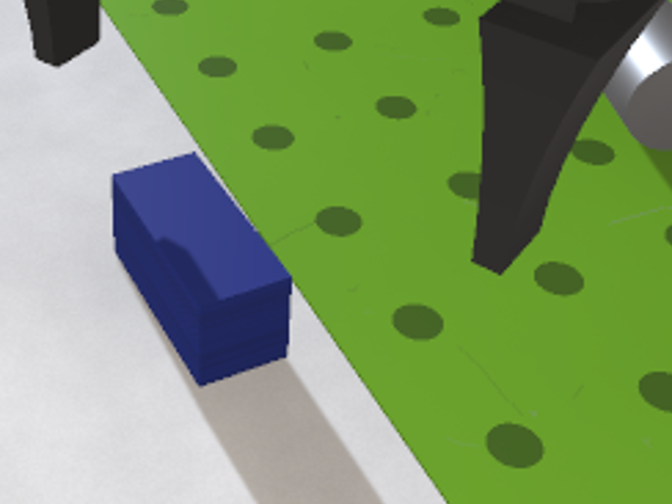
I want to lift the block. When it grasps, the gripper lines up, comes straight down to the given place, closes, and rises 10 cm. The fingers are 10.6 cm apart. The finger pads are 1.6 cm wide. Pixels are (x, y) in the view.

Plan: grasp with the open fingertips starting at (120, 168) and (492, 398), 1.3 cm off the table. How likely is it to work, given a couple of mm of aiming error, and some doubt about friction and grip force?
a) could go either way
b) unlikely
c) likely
a
